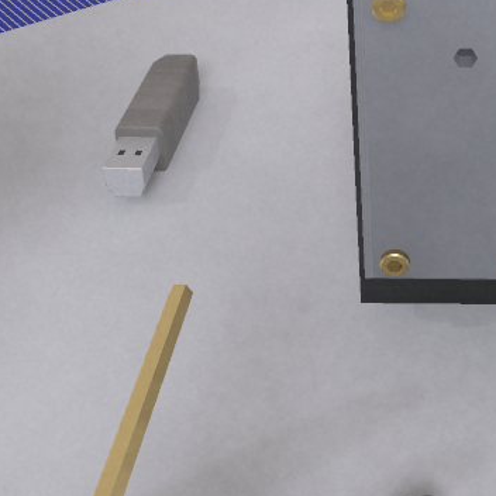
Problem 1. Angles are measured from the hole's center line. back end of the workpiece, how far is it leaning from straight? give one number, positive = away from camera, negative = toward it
-2°

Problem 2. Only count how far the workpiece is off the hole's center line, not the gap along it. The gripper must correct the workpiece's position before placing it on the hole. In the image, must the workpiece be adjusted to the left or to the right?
To the right

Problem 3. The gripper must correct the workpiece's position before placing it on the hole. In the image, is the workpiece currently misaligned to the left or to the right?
To the left

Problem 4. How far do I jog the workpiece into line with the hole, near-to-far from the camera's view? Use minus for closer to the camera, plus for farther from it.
-18.3 mm
